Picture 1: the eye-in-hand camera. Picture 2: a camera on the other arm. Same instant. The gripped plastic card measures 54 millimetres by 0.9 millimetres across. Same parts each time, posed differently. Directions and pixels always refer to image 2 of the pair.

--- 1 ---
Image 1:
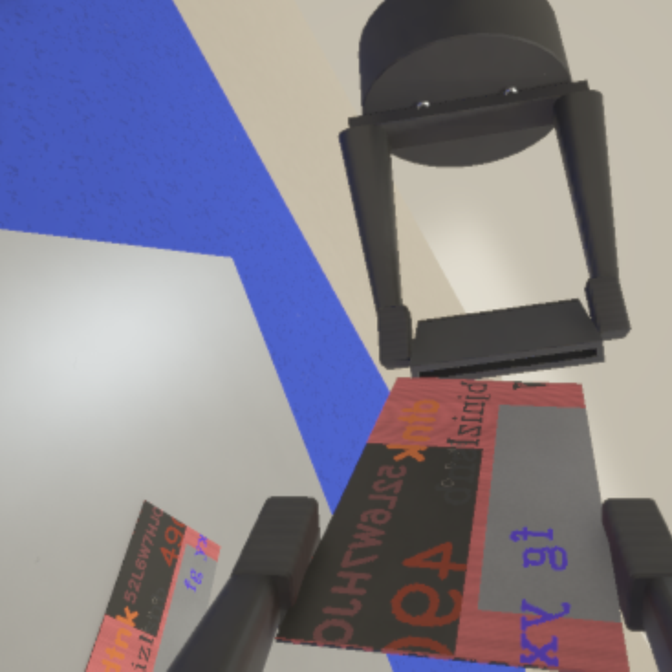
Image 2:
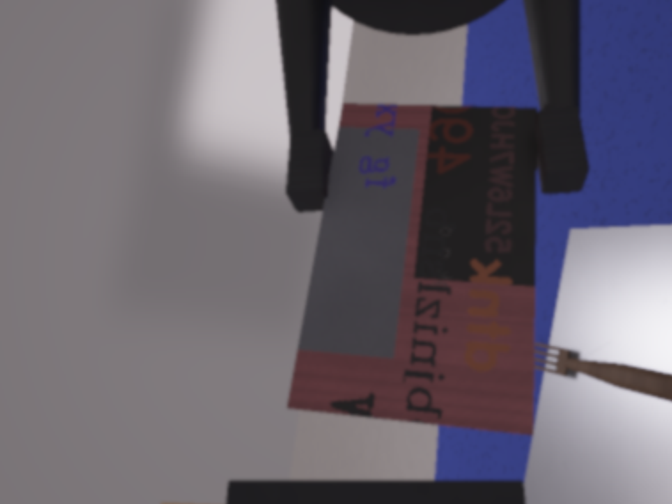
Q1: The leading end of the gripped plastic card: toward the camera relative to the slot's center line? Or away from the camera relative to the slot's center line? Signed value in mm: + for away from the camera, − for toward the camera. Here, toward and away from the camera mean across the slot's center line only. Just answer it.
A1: -1.3
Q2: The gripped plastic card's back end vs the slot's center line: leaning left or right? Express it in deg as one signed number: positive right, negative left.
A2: +7
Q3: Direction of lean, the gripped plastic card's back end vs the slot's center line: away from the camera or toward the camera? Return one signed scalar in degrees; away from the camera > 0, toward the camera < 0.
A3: 0
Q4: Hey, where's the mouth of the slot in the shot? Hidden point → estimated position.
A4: [375, 480]
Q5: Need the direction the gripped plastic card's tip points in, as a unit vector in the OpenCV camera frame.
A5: [-0.12, 0.91, -0.39]
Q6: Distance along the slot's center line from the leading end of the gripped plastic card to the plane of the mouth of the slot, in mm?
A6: 11.9 mm

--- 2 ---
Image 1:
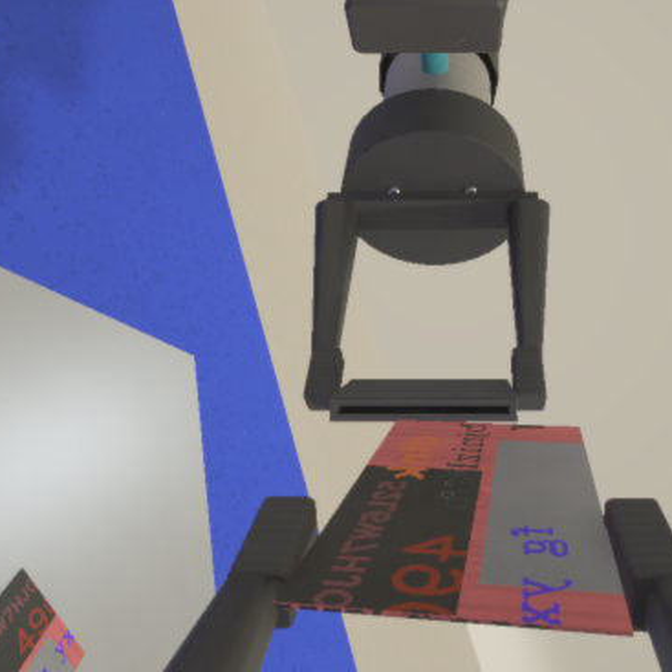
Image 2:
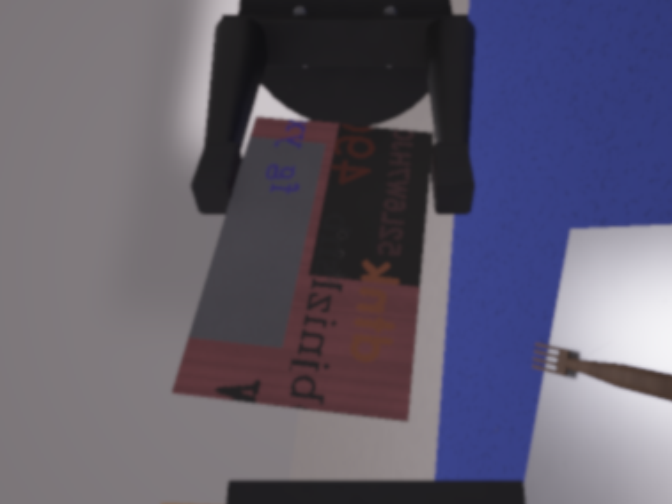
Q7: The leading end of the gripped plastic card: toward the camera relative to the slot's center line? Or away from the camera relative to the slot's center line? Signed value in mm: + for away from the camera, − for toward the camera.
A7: +2.5
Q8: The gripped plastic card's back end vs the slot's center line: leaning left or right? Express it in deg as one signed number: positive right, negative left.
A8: +7
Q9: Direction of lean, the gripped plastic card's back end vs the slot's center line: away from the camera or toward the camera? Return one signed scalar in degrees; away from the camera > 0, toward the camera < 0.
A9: +6
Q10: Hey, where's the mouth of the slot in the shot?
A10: [375, 480]
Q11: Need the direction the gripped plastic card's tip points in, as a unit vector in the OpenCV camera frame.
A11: [-0.12, 0.86, -0.50]
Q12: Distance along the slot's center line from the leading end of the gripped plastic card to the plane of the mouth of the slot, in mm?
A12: 15.4 mm

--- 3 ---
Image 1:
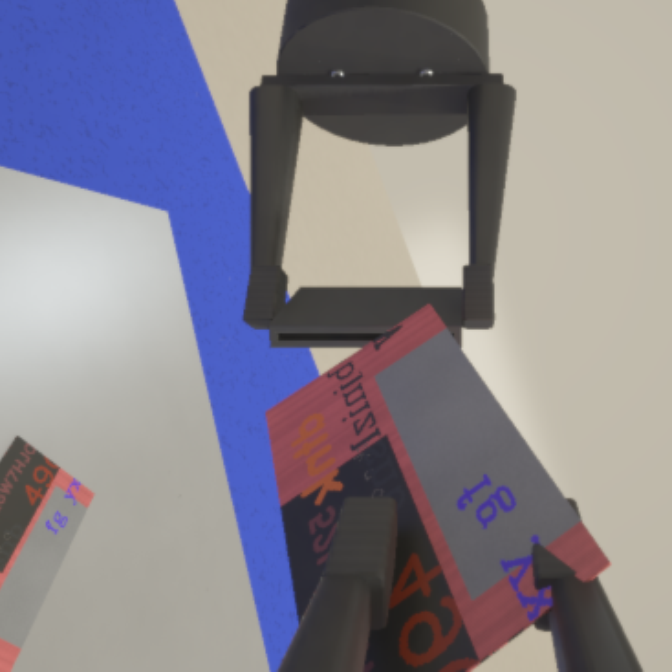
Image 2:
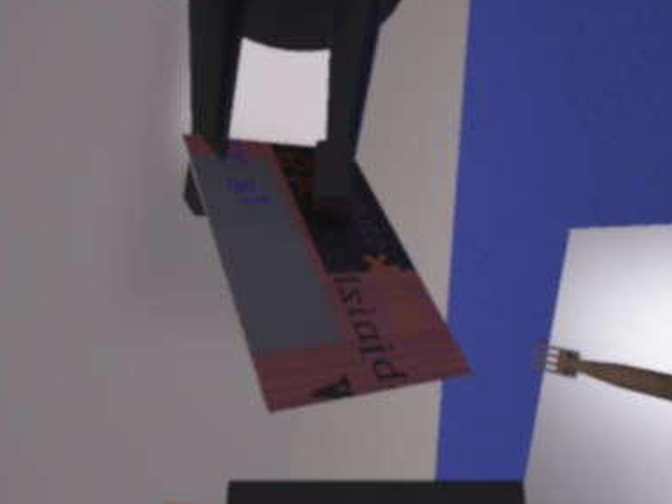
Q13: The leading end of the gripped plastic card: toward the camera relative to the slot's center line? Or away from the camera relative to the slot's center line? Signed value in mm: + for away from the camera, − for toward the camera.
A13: -2.0
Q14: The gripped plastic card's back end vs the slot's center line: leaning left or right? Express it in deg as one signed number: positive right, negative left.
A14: -22
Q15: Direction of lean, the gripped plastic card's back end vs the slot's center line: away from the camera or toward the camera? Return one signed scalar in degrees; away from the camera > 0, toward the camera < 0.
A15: +11
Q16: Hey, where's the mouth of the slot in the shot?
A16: [375, 480]
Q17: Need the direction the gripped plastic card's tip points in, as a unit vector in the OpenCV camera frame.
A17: [0.38, 0.75, -0.53]
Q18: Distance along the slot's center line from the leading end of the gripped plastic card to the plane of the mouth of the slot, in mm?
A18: 18.5 mm

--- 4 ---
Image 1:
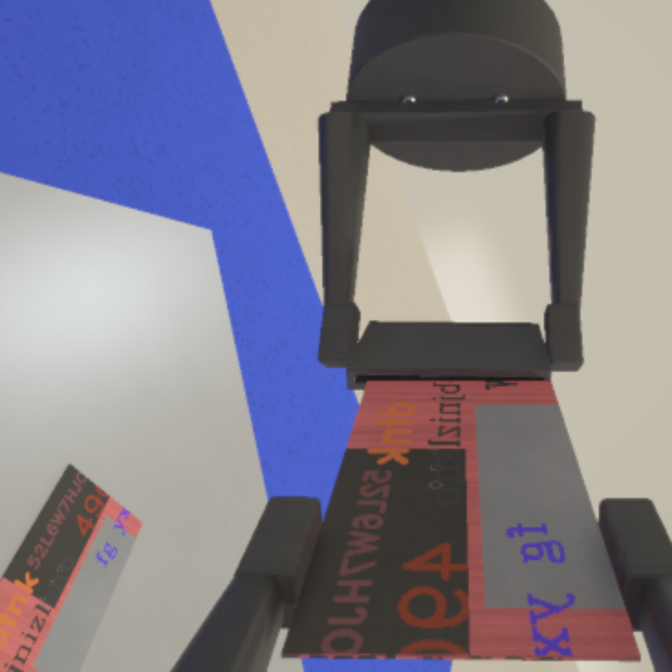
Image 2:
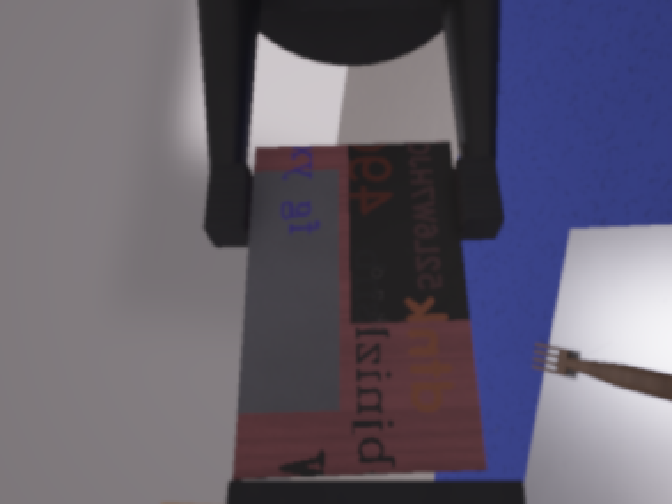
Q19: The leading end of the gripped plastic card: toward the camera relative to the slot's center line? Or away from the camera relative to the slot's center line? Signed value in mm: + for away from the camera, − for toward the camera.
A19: -0.1
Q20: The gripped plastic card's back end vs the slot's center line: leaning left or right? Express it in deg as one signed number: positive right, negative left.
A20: -2
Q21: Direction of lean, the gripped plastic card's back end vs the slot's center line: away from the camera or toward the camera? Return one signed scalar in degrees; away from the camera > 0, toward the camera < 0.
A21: +1
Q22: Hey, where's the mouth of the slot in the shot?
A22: [375, 480]
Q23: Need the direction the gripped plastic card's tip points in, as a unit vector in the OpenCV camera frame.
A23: [0.03, 0.91, -0.42]
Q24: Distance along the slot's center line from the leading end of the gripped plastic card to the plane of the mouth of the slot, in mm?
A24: 1.1 mm
